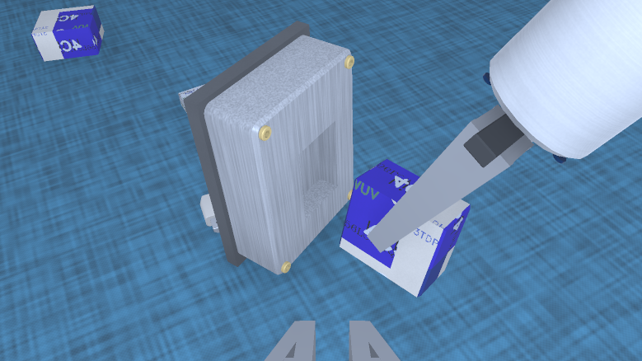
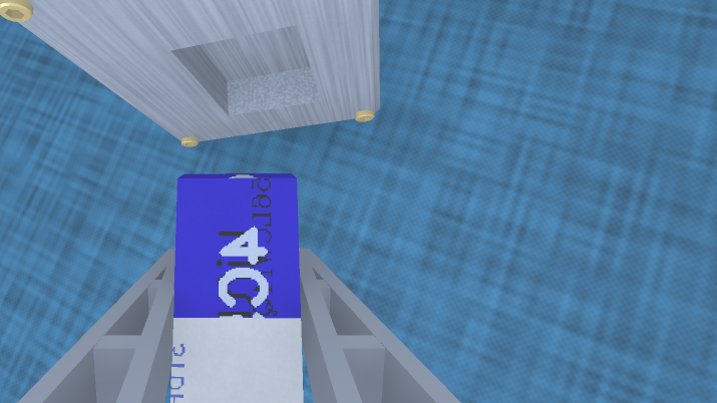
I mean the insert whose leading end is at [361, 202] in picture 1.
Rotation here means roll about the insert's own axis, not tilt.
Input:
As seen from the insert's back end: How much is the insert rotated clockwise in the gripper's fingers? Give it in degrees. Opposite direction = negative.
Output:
-2.3

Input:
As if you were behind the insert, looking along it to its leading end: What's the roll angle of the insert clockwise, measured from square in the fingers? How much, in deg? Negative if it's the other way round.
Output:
-2.3

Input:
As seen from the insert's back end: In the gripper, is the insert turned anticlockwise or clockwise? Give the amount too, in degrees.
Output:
2.3 degrees anticlockwise

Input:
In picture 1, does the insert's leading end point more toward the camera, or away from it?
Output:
away
